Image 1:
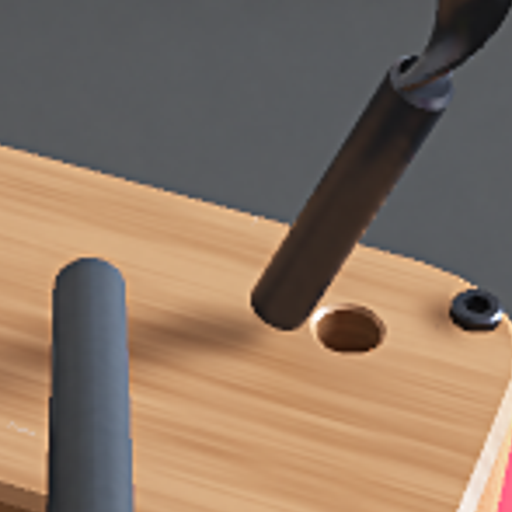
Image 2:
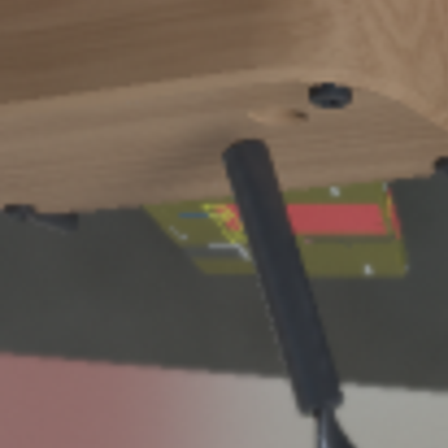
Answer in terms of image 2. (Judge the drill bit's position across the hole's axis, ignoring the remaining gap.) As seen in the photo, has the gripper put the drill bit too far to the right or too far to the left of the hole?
It has put it too far to the left.

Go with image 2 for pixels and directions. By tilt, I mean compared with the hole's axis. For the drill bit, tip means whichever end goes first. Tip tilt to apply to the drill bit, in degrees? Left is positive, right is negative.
-18°

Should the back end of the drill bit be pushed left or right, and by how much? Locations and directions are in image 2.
Left, 18°

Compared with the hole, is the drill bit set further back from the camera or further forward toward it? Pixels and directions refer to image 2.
Further back

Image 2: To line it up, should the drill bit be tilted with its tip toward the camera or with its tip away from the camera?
Tilt it 6° with its tip toward the camera.
